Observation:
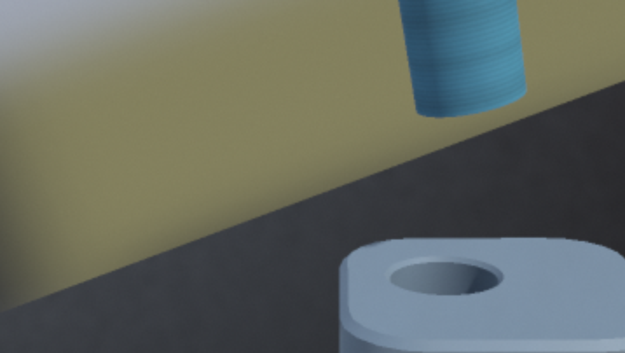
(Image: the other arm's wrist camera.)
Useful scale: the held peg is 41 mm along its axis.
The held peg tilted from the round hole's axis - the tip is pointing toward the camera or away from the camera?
away
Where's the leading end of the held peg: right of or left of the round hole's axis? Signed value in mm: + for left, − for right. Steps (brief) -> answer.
Tip at (470, 99), round hole at (444, 274)
Gap along the axis ≈ 16.1 mm
Pushed straight in, it lands at (461, 267)
Its miss has a component of 17.3 px right
Scale that way ≈ 10.32 px/mm
Offset = 17.3 / 10.32 = 1.7 mm
Answer: -1.7
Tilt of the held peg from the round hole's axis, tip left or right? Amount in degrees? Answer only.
11° right
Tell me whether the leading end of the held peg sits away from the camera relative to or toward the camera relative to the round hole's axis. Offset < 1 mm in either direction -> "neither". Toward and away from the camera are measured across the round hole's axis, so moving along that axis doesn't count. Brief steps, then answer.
Tip at (470, 99), round hole at (444, 274)
Gap along the axis ≈ 16.1 mm
Pushed straight in, it lands at (461, 267)
Its miss has a component of 7.8 px away from the camera
Scale that way ≈ 3.36 px/mm
Offset = 7.8 / 3.36 = 2.3 mm
Answer: away
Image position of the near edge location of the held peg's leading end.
(471, 114)
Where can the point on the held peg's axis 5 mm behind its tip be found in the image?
(463, 44)
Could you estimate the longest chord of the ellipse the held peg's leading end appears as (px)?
112
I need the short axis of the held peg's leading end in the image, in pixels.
27
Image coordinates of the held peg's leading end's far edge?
(470, 86)
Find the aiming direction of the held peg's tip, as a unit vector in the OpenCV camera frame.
[0.21, 0.85, 0.48]
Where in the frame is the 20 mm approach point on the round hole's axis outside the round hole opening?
(454, 59)
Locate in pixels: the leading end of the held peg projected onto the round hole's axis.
(452, 104)
